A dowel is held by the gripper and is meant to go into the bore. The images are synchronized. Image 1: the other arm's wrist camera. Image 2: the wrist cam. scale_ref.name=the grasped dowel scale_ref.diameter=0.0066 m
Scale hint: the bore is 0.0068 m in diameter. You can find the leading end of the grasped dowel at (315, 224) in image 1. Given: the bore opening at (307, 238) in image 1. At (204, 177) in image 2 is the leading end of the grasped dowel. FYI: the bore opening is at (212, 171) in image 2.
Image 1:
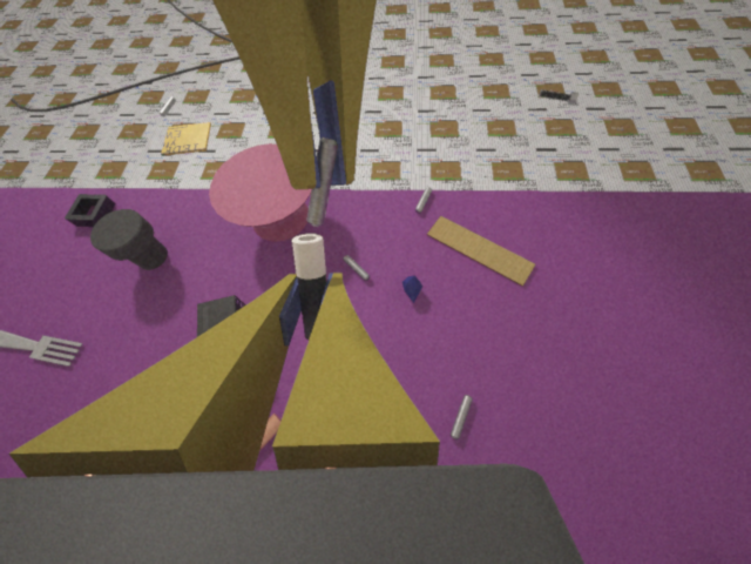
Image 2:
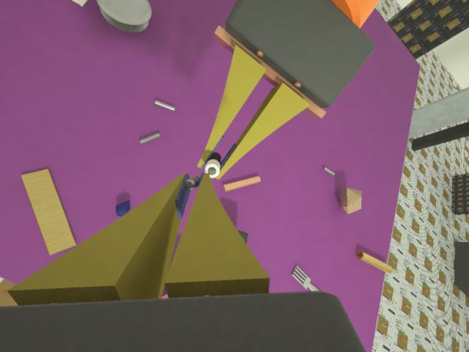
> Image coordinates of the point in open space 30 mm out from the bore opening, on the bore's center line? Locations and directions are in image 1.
(297, 150)

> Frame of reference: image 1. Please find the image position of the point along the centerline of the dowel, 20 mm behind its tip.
(324, 170)

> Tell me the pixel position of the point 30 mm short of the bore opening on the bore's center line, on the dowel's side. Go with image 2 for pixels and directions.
(208, 185)

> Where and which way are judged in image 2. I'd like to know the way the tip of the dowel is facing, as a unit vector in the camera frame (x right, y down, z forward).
[0.16, -0.14, 0.98]

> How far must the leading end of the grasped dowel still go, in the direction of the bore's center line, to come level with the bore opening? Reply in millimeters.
4 mm

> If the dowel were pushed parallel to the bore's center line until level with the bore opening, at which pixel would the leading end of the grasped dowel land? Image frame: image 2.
(205, 175)

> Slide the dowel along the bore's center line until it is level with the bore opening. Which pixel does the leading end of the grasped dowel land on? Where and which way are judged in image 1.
(315, 233)

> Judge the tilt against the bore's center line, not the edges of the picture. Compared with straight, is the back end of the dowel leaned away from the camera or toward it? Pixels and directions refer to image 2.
Toward the camera

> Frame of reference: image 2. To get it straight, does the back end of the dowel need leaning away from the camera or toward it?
Away from the camera

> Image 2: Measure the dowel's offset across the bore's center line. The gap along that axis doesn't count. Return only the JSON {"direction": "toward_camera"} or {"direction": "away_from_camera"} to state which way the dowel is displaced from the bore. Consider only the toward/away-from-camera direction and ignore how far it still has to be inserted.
{"direction": "away_from_camera"}

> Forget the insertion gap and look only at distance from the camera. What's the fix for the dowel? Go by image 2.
Move it toward the camera.

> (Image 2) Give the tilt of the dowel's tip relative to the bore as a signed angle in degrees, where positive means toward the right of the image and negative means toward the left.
+14°

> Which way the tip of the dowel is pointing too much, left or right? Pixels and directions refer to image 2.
It points too much to the right.
